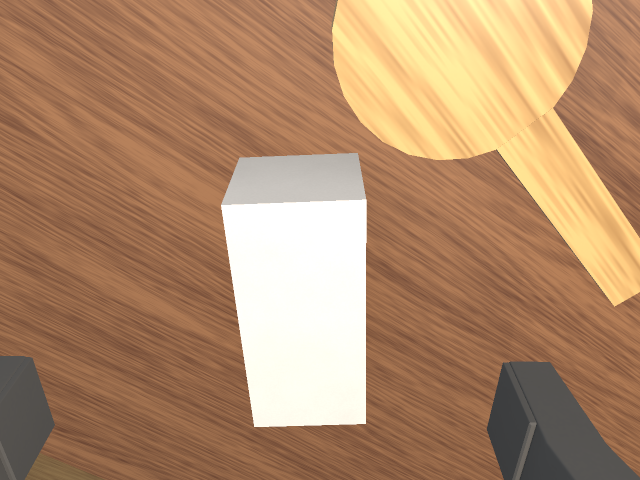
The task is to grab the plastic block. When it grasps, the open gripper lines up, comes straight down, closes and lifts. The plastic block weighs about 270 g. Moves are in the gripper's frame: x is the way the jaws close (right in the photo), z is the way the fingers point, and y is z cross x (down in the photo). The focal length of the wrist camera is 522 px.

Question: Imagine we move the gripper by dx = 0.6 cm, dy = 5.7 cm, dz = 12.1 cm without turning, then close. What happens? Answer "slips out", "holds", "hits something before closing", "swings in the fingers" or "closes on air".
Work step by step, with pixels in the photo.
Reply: Open fingertips: (205, 289) and (411, 292)
Their height above the table: 1.7 cm
Way in: clear.
The fingers overlap it by 3.2 cm from their tips.
Width at the pads: 5.3 cm
Once gripped, the pads press on it head-on.
Weight: about 270 g
Center of mass: (304, 294), 0.4 cm horizontally from the middle of where it's gripped
The pads can hold that.
Answer: holds

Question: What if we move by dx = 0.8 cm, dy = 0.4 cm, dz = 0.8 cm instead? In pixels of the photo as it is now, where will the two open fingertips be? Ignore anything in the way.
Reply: (97, 381) and (514, 385)

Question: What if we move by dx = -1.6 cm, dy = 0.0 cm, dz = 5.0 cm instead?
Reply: (67, 268) and (393, 272)

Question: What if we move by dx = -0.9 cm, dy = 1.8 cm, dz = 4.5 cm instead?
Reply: (96, 327) and (412, 330)

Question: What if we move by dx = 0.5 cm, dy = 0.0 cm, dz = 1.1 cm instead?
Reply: (86, 356) and (499, 361)
